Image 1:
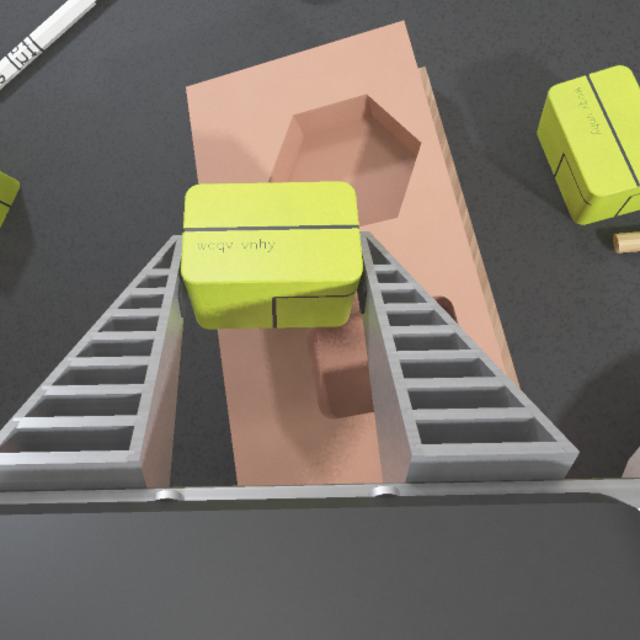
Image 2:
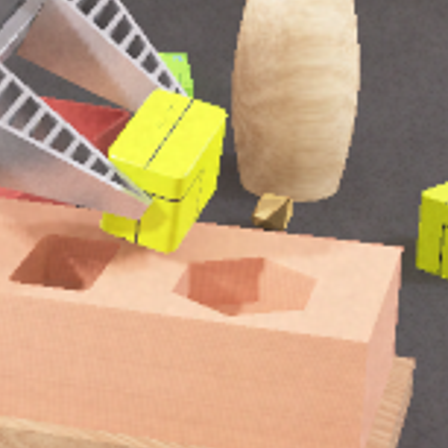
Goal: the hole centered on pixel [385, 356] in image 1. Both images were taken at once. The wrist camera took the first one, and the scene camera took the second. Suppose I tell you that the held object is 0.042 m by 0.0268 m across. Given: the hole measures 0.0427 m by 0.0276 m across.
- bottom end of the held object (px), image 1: (272, 282)
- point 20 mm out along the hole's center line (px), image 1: (377, 349)
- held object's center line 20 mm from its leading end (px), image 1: (271, 251)
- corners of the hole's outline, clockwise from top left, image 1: (303, 324), (449, 292), (477, 393), (321, 421)
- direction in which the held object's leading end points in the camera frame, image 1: [0.01, 0.49, 0.87]
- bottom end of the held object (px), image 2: (158, 207)
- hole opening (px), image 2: (65, 261)
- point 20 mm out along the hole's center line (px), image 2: (66, 205)
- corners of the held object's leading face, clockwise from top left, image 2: (146, 160), (218, 185), (172, 256), (97, 230)
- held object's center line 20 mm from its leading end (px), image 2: (165, 160)
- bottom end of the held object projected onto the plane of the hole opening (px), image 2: (157, 242)
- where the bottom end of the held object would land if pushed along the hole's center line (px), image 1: (283, 291)
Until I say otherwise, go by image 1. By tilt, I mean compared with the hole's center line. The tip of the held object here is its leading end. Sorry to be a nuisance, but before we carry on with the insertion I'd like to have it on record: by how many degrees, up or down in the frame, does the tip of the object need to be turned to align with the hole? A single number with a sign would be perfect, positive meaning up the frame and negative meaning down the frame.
+11°
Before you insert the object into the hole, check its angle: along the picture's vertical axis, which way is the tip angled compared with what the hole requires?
Down
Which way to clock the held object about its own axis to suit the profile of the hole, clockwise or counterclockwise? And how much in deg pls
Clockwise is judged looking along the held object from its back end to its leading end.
7 deg counterclockwise
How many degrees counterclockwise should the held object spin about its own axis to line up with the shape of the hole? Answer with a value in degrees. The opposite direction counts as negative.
7
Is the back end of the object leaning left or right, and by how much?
Right, 15°
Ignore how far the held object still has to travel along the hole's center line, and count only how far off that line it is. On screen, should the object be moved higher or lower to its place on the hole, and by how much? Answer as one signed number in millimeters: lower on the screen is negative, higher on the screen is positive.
-20.1 mm
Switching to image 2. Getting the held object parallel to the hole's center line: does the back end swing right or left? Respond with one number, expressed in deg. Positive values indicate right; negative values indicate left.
-4
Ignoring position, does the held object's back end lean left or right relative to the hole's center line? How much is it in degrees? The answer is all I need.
4 deg right
